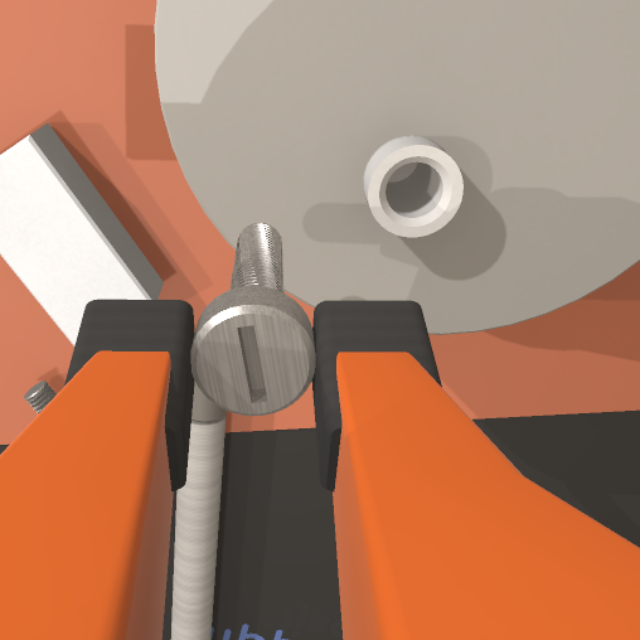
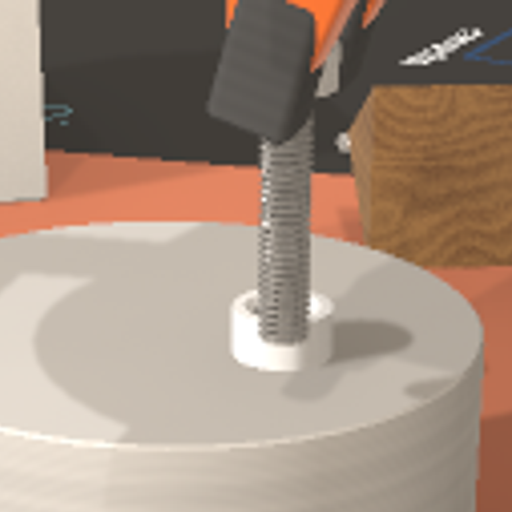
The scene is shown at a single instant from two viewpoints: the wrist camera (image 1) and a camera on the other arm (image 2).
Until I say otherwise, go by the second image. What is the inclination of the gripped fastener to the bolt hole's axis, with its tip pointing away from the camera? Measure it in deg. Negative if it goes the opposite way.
0
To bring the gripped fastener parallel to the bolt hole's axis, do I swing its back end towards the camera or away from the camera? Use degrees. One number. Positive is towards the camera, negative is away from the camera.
0
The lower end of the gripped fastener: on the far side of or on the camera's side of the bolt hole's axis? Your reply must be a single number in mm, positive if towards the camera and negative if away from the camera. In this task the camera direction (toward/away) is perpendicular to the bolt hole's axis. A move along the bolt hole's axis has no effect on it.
21.2
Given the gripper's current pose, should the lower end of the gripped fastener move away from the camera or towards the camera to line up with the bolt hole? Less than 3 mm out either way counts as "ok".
Away
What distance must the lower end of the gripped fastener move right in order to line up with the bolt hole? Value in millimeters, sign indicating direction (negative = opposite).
-0.2
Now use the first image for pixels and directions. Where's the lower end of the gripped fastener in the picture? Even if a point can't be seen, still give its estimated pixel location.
(259, 243)
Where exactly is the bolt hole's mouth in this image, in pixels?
(415, 192)
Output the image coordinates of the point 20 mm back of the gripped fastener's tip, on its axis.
(256, 304)
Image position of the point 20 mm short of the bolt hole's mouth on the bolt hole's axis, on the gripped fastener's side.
(446, 241)
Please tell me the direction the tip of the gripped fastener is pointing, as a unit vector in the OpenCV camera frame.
[0.02, -0.41, 0.91]
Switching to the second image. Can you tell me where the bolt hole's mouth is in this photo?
(283, 305)
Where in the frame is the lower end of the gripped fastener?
(284, 337)
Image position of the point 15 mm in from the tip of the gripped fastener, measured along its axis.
(285, 208)
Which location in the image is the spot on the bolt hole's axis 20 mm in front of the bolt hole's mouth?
(284, 142)
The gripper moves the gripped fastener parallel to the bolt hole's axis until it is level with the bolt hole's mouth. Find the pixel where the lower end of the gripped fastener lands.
(283, 370)
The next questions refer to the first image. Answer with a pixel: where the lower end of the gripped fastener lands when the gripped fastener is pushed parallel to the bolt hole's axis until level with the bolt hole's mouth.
(260, 234)
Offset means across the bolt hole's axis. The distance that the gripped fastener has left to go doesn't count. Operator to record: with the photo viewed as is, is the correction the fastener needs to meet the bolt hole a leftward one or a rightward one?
Rightward
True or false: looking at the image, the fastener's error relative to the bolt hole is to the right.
False
